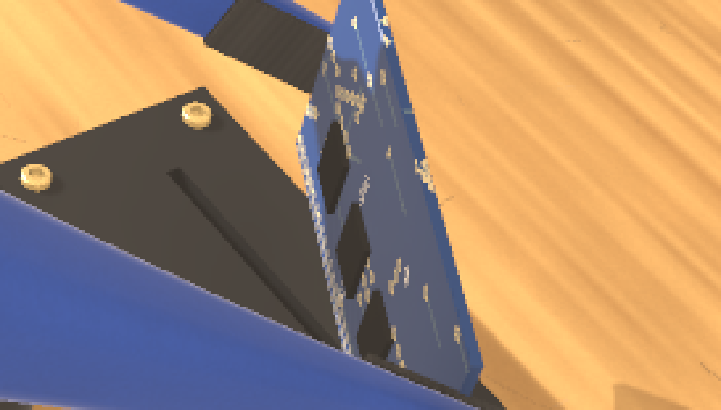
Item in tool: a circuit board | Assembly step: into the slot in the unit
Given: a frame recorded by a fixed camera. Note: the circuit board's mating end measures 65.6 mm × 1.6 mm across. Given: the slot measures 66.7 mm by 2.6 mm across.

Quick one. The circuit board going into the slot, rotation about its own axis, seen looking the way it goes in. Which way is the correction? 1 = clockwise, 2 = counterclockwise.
2
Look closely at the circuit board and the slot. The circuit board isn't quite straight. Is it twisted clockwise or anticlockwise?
clockwise
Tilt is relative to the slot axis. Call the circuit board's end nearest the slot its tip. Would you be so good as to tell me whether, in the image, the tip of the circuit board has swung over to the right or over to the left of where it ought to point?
It has swung 3° over to the left.
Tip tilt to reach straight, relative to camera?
8° toward the camera.
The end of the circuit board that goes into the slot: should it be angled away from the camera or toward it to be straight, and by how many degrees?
Toward the camera, 8°
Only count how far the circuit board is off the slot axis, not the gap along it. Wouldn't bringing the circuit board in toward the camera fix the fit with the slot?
No
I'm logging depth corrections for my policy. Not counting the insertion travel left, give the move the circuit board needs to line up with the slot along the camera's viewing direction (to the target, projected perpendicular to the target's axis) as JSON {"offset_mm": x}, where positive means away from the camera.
{"offset_mm": 5}
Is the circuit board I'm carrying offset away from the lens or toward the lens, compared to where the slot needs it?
It's offset toward the lens.
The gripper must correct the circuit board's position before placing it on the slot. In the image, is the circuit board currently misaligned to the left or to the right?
To the right
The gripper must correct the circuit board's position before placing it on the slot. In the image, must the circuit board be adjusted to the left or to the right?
To the left
